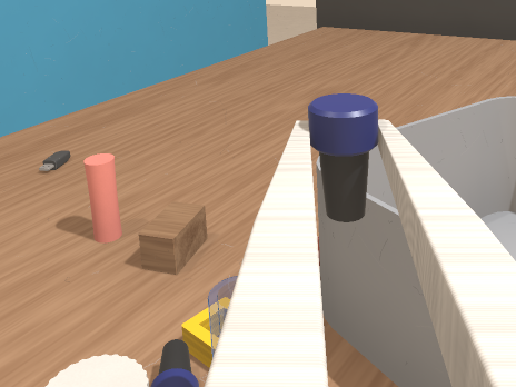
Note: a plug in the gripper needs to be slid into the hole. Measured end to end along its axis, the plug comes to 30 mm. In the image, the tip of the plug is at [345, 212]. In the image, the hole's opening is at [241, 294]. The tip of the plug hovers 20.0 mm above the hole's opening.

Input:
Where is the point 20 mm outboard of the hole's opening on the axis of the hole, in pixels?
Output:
[236, 224]
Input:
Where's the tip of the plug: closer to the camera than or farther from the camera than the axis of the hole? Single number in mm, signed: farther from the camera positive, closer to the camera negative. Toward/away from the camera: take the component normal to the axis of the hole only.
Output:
3.8
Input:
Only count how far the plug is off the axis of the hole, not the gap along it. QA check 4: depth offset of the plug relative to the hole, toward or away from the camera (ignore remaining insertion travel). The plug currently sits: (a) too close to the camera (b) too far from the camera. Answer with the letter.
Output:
b
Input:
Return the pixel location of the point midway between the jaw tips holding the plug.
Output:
[341, 127]
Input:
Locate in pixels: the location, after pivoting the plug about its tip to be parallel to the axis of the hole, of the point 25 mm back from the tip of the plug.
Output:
[343, 121]
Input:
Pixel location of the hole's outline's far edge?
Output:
[242, 279]
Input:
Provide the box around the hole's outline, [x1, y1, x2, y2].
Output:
[217, 279, 265, 310]
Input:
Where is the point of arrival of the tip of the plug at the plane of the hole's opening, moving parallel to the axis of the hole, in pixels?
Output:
[347, 281]
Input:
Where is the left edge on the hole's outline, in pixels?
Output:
[217, 295]
